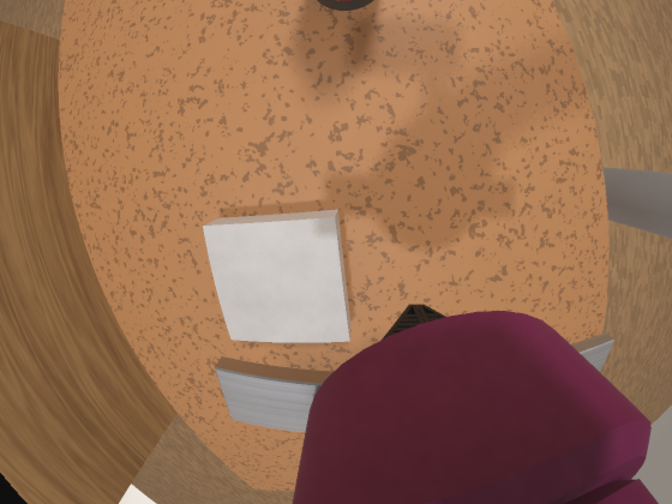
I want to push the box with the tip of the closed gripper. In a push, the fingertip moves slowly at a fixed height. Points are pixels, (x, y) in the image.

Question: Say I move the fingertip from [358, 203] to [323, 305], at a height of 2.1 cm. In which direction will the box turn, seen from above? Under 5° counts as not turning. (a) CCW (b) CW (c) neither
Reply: b
